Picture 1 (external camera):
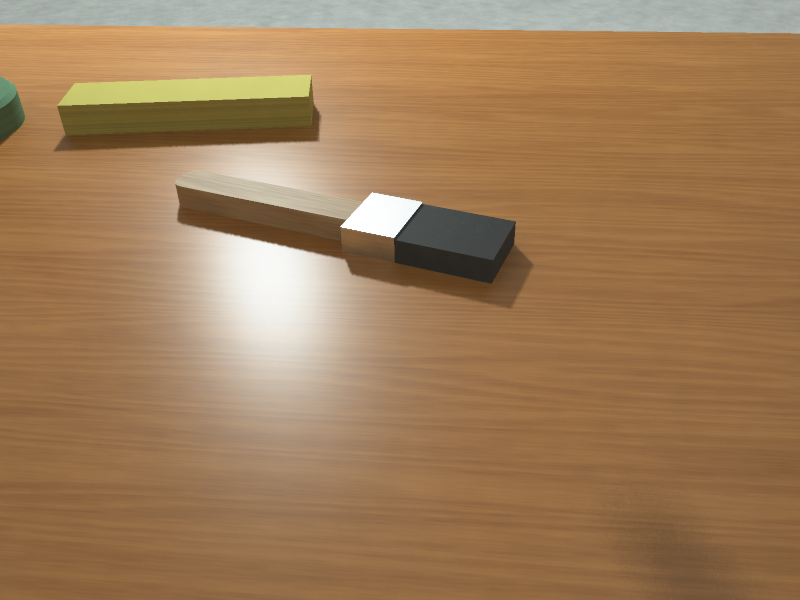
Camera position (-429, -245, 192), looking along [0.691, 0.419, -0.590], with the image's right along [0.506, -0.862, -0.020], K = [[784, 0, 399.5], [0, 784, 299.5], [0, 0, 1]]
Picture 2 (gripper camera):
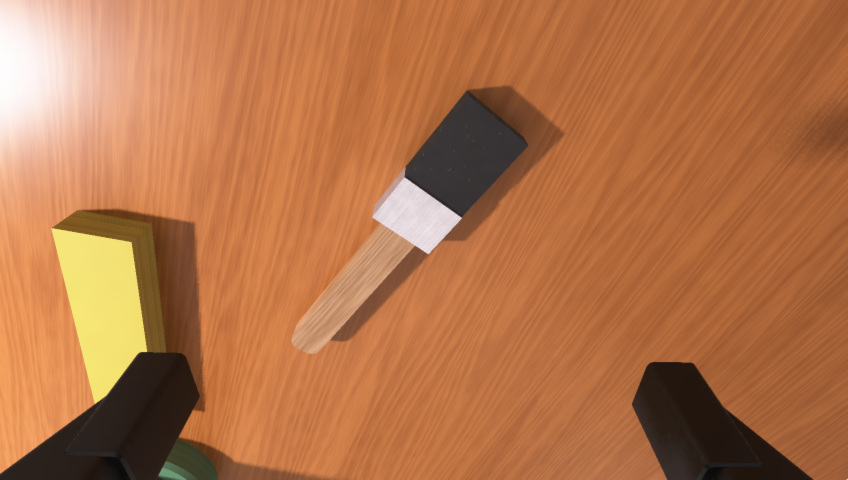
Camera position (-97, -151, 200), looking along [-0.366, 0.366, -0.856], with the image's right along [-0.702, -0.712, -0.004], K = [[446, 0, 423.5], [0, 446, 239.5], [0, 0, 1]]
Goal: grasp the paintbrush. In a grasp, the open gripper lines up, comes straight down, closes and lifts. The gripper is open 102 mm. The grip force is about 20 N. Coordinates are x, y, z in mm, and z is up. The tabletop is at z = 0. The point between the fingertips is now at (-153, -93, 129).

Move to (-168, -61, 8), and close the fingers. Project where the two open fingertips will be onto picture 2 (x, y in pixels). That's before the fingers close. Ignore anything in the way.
(296, 232) and (500, 236)

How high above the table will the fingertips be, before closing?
8 mm

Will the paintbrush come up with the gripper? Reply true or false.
true

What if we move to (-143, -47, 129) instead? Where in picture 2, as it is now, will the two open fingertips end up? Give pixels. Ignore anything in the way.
(69, 444) and (463, 451)

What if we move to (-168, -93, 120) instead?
(262, 378) and (655, 385)
